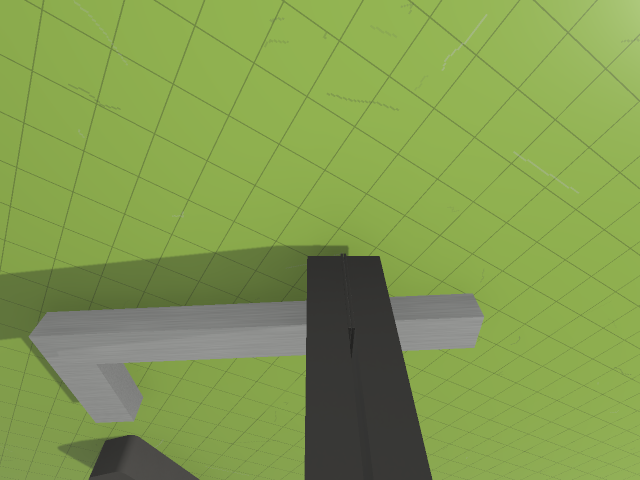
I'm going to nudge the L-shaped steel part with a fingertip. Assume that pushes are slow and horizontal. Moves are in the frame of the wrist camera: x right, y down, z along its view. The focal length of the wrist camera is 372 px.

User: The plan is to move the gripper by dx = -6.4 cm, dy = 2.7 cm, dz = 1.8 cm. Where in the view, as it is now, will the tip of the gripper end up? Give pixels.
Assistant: (167, 347)

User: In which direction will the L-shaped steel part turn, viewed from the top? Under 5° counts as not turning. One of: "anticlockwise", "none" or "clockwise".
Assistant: none

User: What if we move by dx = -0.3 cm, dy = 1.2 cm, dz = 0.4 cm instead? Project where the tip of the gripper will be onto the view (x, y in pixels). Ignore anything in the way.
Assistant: (331, 313)
